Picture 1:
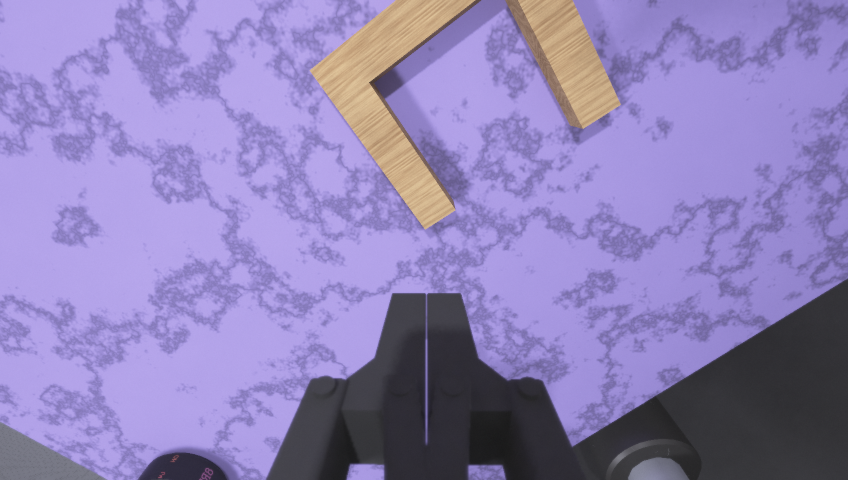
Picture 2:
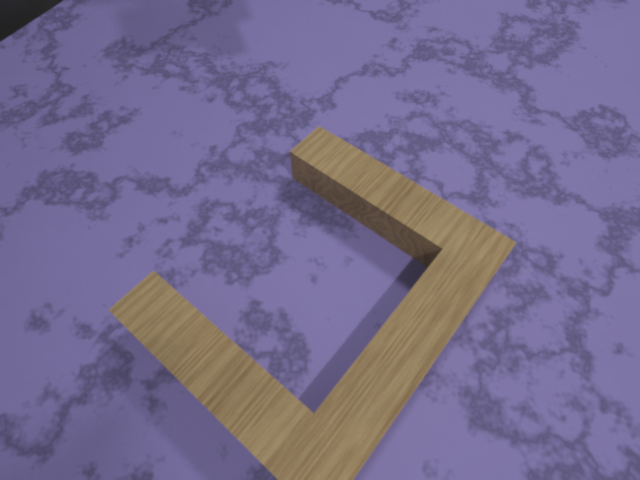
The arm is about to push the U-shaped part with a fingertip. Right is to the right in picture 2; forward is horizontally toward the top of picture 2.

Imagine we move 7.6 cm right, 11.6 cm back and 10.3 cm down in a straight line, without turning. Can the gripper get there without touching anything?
Yes.
